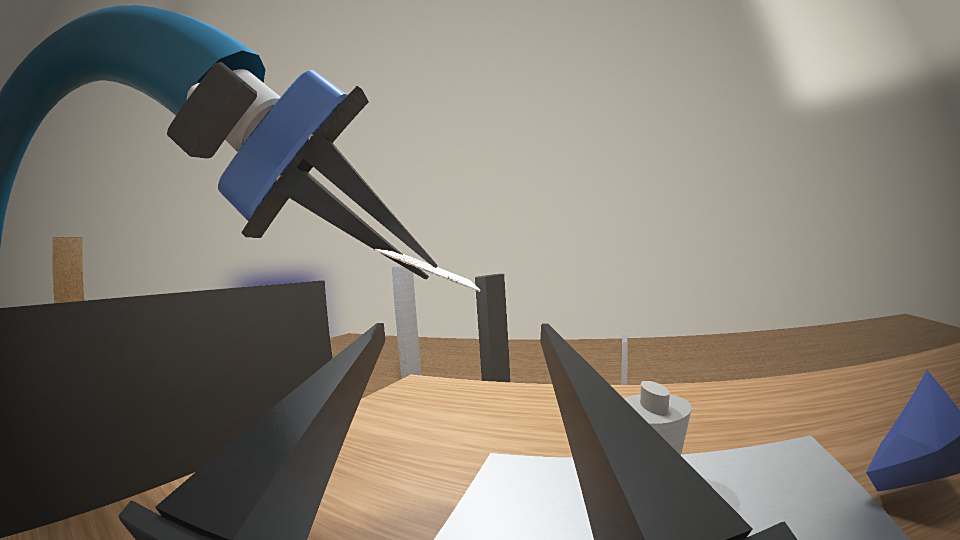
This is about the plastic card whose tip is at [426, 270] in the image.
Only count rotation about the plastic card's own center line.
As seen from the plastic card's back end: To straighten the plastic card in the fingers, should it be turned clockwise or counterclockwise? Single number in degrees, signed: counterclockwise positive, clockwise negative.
+18
